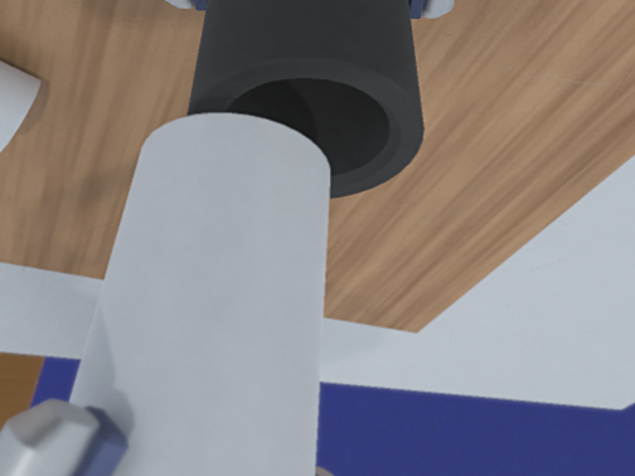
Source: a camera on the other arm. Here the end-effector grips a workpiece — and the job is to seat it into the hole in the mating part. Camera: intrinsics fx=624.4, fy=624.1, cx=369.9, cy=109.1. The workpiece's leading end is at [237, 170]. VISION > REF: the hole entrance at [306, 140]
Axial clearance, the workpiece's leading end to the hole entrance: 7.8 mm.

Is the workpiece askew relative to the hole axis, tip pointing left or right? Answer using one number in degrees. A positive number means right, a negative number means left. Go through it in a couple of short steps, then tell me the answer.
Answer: Tip at [237, 170]
30 mm back along its center line: [192, 444]
If it were straight, that would be at [208, 443]
The difference has a component of 15.8 px left
At about 11.15 px/mm, that's 15.8 / 11.15 = 1.4 mm
Its back end leans asin(1.4 / 30) = 3° that way, so its tip points right
Answer: 3

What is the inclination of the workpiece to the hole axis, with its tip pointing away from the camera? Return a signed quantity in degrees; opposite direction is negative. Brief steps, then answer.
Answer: If it were straight, the workpiece would be seen about 57° from end-on
It's seen about 58° from end-on
Its back end leans 58 - 57 = 1° away from the camera, so its tip points towards the camera
Answer: -1

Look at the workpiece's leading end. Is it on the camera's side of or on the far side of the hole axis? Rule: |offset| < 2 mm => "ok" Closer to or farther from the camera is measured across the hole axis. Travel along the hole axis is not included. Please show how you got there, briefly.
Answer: Tip at [237, 170], hole at [306, 140]
Gap along the axis ≈ 7.8 mm
Pushed straight in, it lands at [242, 120]
Its miss has a component of 16.3 px towards the camera
Scale that way ≈ 4.51 px/mm
Offset = 16.3 / 4.51 = 3.6 mm
Answer: camera's side

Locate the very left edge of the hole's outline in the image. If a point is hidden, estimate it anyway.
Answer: [220, 136]

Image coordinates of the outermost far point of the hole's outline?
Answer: [301, 185]

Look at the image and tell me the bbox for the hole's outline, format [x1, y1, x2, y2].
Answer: [220, 85, 390, 185]

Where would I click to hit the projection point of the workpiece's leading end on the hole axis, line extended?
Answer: [305, 189]
